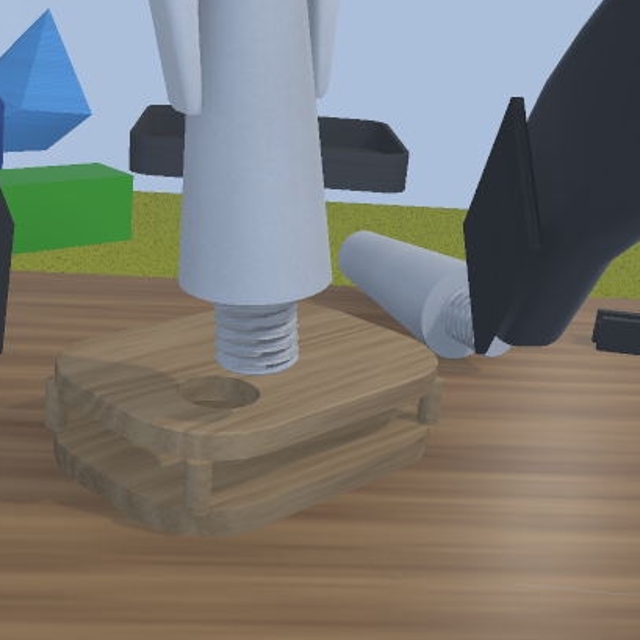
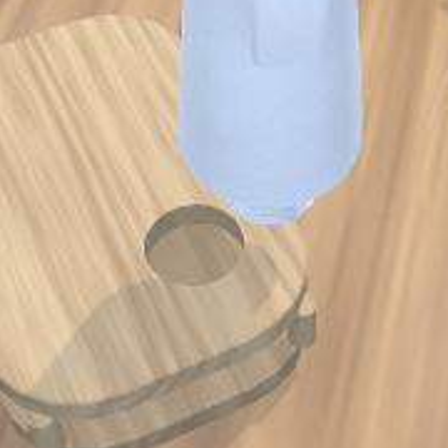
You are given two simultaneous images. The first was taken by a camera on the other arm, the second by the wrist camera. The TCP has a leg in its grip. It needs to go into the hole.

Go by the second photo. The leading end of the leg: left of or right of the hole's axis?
Right

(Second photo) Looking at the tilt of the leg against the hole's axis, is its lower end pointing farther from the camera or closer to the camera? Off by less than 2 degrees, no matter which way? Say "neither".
Farther

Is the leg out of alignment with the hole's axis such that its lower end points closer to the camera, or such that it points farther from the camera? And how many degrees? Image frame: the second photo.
6.5 degrees farther

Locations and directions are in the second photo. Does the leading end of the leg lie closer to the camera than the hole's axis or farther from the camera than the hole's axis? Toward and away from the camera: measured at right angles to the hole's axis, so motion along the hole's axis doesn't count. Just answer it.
Farther

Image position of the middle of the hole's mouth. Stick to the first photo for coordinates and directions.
[218, 391]

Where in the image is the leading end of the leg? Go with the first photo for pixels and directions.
[257, 359]

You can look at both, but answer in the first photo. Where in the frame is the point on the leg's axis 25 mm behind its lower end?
[254, 231]

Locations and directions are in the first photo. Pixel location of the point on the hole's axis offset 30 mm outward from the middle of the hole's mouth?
[228, 247]

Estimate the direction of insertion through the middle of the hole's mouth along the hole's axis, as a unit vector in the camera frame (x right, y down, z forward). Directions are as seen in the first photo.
[-0.07, 0.93, 0.35]

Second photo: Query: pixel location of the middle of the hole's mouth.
[194, 244]

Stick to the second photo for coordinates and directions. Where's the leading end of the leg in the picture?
[270, 185]

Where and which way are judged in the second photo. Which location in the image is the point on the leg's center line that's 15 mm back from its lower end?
[270, 133]

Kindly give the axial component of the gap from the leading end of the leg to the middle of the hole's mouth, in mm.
12.0

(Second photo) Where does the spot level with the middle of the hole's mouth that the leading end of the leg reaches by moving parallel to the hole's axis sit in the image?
[271, 229]

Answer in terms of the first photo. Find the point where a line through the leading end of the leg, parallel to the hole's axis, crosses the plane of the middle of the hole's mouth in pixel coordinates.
[252, 417]

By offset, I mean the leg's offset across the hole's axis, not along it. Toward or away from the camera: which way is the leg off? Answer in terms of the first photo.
Toward the camera
